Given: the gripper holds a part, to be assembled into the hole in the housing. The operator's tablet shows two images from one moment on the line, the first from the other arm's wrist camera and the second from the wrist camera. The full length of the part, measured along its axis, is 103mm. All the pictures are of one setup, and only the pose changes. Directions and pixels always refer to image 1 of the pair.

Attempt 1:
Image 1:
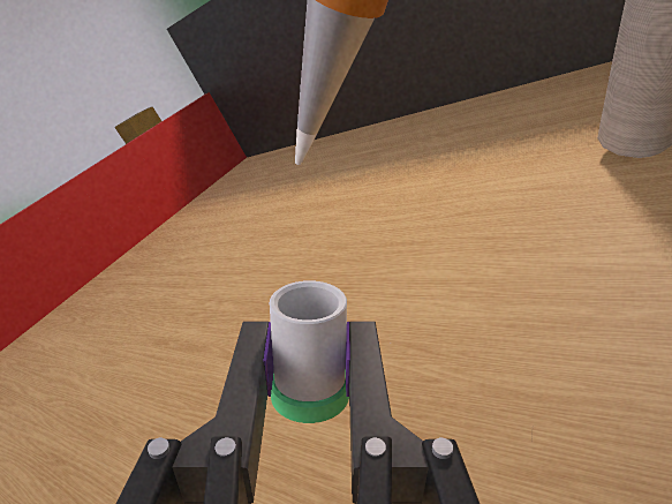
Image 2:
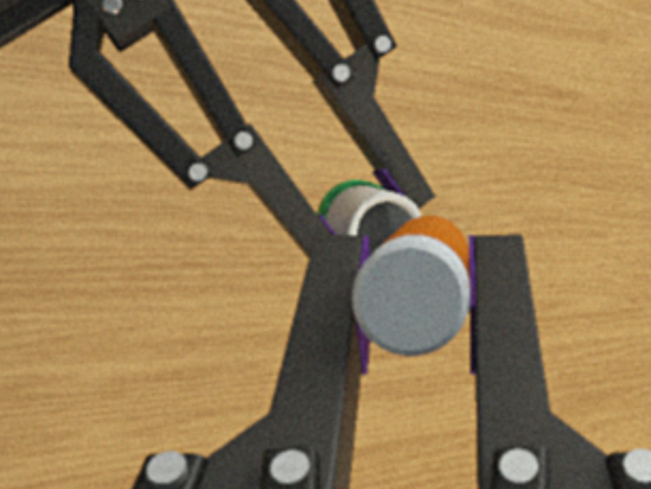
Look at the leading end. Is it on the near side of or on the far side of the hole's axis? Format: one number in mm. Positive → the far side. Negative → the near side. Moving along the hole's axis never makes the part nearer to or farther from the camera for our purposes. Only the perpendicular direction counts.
-2
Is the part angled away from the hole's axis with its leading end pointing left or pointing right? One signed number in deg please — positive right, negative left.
-15
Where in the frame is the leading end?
(298, 162)
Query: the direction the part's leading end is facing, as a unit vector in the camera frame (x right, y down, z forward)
[-0.28, 0.66, 0.70]

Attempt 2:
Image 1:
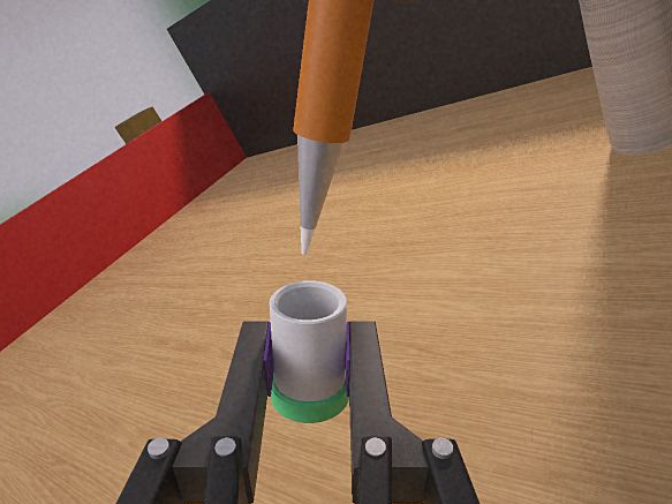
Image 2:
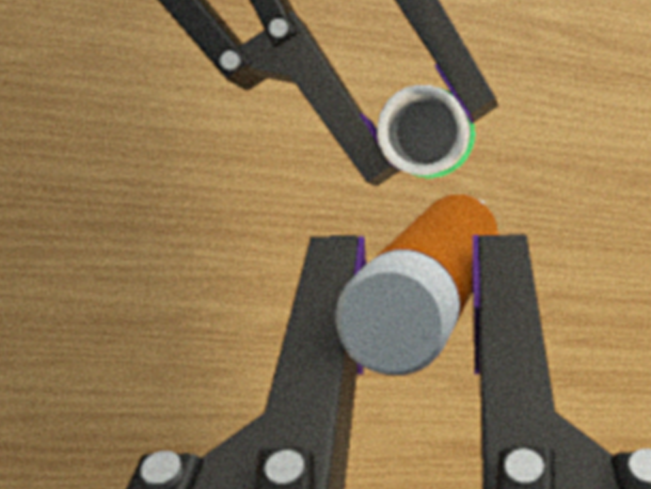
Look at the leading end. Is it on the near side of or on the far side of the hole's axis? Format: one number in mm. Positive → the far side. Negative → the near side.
23
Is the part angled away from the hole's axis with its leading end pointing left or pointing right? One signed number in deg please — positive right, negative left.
-9
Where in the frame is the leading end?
(304, 253)
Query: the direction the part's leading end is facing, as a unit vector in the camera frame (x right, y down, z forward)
[-0.16, 0.86, 0.49]

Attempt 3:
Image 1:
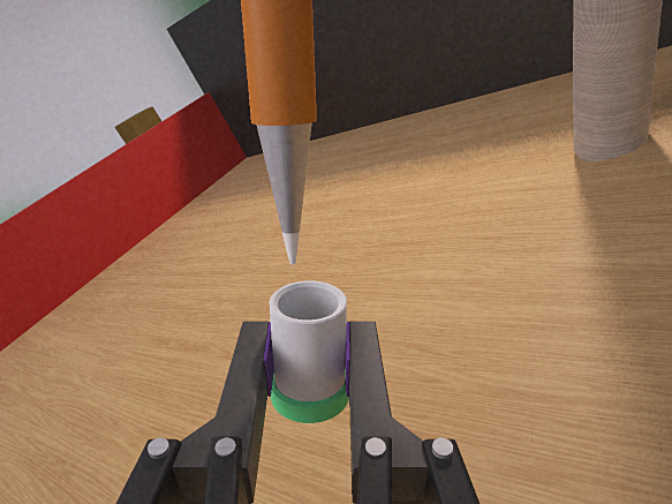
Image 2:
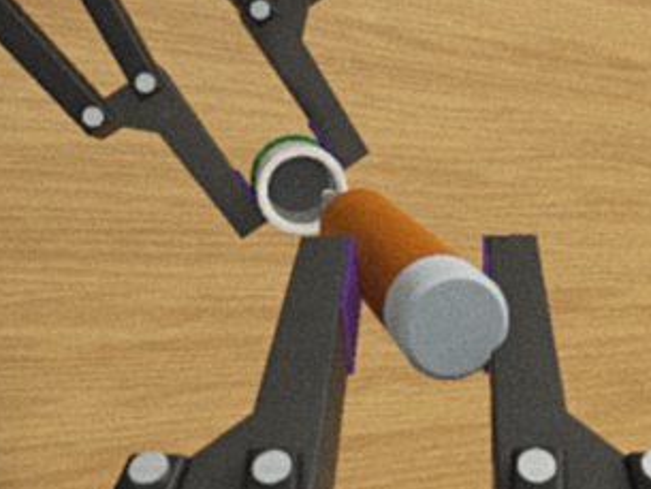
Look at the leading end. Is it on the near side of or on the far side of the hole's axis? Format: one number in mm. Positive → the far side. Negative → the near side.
3
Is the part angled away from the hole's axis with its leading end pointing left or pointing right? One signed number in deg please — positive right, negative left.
1
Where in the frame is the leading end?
(292, 263)
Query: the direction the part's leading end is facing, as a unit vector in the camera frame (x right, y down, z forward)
[0.02, 0.91, 0.41]
